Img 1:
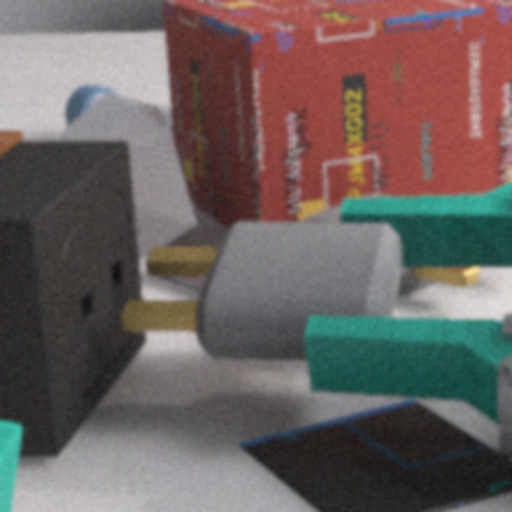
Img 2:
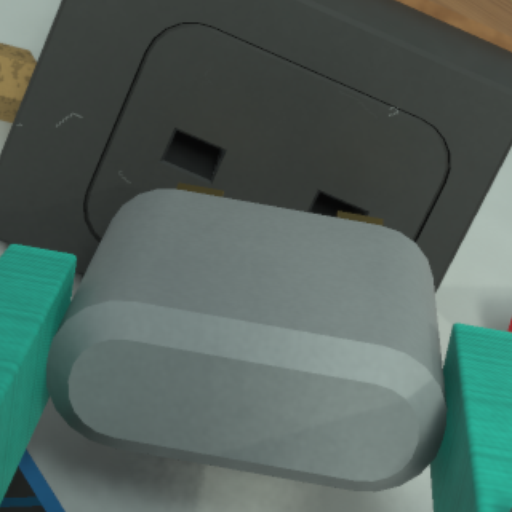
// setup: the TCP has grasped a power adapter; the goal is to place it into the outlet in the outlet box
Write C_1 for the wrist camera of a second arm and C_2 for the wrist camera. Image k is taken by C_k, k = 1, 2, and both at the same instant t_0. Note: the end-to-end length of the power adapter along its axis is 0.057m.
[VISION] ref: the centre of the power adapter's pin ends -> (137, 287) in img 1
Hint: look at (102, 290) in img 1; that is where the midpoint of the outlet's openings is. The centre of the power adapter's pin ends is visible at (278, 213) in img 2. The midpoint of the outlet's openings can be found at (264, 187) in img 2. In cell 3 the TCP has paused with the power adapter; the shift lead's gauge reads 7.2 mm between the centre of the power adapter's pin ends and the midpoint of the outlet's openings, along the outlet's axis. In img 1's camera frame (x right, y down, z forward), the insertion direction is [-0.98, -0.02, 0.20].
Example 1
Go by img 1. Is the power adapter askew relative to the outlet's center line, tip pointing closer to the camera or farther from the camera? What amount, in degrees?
0°
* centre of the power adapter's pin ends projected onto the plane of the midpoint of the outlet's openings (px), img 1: (106, 287)
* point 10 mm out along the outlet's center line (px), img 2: (259, 211)
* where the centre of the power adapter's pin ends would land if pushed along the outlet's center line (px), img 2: (281, 195)
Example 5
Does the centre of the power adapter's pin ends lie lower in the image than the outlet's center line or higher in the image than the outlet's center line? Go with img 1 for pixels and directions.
higher
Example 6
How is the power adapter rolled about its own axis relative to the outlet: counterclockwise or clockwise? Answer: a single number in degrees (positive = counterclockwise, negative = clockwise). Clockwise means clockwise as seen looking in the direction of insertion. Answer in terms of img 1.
14
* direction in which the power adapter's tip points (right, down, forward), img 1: [-0.98, -0.02, 0.20]
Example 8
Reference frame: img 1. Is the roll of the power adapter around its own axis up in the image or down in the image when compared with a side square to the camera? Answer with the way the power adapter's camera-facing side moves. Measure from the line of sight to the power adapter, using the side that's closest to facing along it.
down
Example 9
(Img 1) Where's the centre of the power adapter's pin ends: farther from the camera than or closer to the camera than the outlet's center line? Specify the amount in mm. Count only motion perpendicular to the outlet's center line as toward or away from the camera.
2.6 mm farther
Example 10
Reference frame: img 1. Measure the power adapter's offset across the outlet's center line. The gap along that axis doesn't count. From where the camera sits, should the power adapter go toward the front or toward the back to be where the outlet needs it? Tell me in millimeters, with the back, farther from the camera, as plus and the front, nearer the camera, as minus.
-2.6 mm
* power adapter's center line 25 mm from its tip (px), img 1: (246, 289)
